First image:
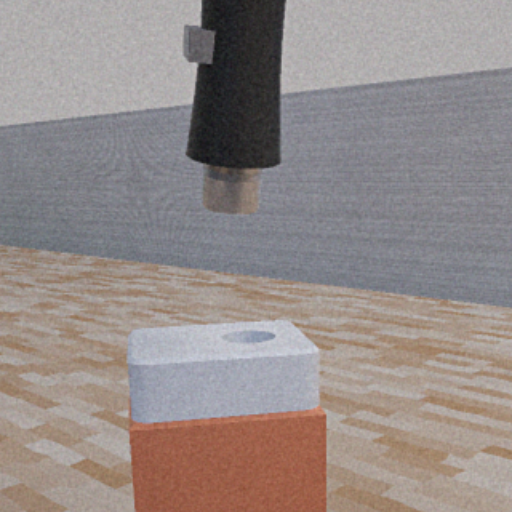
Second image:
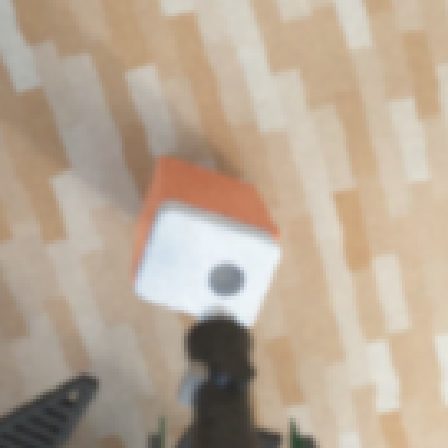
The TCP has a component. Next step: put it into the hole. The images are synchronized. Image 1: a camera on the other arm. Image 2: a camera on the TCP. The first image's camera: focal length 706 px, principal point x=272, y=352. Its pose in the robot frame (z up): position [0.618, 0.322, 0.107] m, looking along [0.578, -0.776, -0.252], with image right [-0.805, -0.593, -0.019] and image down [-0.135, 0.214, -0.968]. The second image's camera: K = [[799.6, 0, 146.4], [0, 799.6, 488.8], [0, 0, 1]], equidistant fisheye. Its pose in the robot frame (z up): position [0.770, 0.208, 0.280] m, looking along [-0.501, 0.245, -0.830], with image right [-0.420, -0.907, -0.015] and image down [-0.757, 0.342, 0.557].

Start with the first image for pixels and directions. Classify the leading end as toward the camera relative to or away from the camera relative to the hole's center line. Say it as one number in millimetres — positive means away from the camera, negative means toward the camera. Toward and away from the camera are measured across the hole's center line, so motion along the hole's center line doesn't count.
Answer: -3.7

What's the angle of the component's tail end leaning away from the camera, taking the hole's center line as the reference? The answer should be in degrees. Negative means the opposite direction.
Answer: -14

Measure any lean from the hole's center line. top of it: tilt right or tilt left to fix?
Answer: left

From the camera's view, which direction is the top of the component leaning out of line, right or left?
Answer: Right
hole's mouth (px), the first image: x=248, y=336
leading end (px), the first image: x=230, y=206
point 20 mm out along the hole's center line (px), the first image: x=245, y=229
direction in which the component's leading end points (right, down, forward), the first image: [-0.09, 0.88, 0.47]
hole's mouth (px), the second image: x=226, y=280
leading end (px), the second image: x=217, y=321
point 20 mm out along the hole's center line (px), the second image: x=232, y=306
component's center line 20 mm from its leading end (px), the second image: x=220, y=374
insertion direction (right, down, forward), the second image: [0.01, -0.56, 0.83]
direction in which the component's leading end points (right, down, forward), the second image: [0.03, -0.75, 0.66]
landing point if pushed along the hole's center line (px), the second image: x=211, y=287
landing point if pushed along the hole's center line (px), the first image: x=235, y=341

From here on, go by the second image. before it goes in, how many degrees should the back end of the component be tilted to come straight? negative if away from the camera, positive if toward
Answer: +14°

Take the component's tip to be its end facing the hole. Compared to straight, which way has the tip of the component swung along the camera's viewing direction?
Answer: Toward the camera
